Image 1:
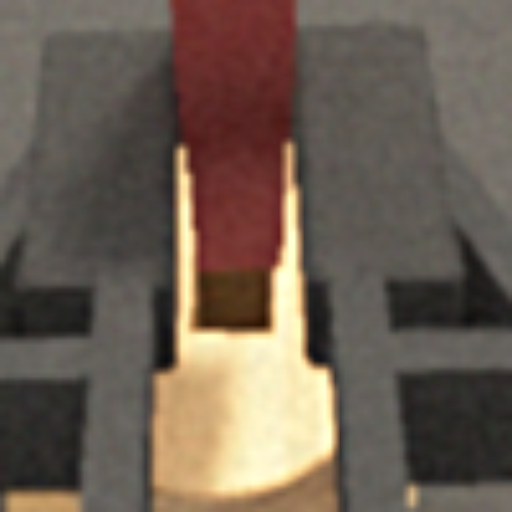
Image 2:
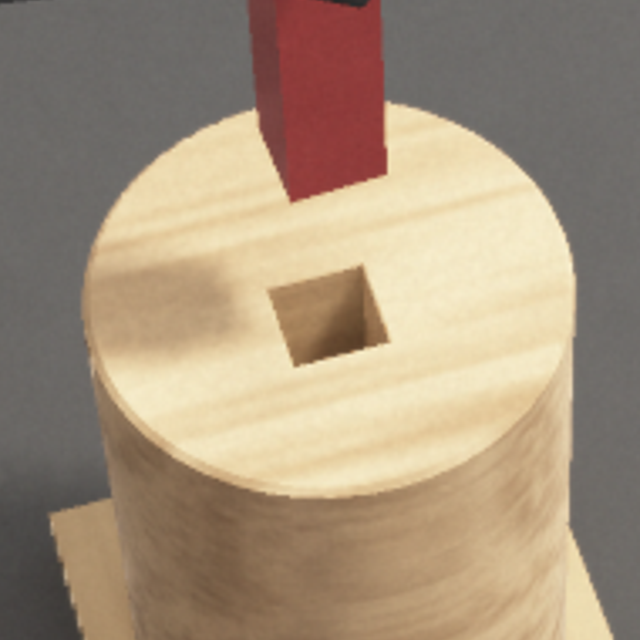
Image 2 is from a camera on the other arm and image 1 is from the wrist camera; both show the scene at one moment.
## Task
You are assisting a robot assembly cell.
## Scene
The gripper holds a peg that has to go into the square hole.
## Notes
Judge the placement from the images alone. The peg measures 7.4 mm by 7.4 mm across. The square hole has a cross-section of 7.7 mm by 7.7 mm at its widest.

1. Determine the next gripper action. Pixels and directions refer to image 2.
Turn the peg 2.8° clockwise, as seen from its top. Then push it straight in.
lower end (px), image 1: [238, 226]
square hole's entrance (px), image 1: [233, 291]
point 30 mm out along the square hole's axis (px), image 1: [231, 198]
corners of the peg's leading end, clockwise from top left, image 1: [193, 184], [281, 182], [284, 269], [194, 271]
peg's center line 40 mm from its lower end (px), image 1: [234, 60]
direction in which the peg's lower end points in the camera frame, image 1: [0.01, 0.45, 0.89]
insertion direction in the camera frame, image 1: [0.01, 0.44, 0.90]
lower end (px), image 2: [322, 153]
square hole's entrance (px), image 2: [327, 315]
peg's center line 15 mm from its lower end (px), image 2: [314, 18]
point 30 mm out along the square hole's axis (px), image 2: [310, 67]
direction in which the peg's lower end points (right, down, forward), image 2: [-0.01, 0.58, 0.81]
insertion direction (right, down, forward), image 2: [-0.01, 0.58, 0.81]
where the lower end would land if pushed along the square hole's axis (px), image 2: [333, 319]
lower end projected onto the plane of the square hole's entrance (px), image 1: [239, 288]
